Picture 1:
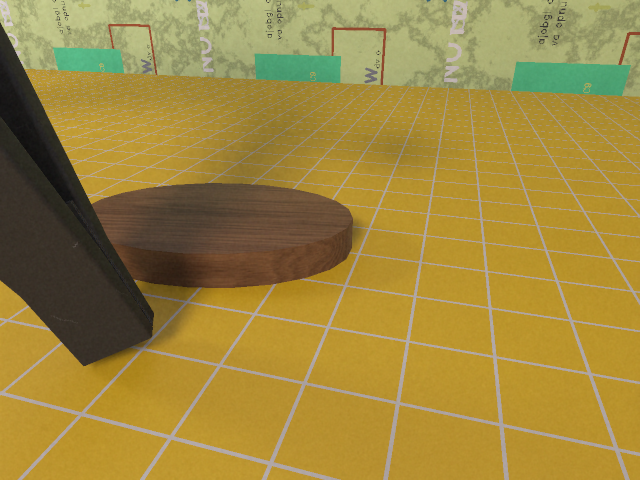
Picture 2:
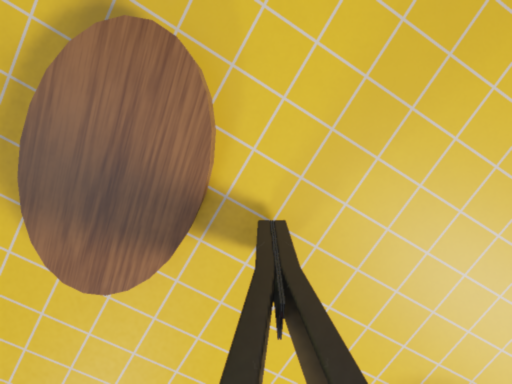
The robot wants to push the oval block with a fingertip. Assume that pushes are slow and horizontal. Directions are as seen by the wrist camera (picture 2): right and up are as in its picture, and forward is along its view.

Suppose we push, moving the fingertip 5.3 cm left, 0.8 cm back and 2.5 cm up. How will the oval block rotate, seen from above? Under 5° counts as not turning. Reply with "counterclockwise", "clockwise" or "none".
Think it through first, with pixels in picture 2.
The push goes from [271, 237] to [149, 181].
In picture 2, it goes mostly left.
The center of mass is at [122, 169].
The push's line passes through the center of mass.
Pushing left, through the center of mass, slides it with almost no turn.
Answer: none

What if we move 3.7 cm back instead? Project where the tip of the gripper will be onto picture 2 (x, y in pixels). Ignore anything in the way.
[277, 256]

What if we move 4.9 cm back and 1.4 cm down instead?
[280, 317]

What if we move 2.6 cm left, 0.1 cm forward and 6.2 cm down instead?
[214, 370]

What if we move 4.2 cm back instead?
[278, 260]

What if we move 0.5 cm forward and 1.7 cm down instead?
[270, 270]
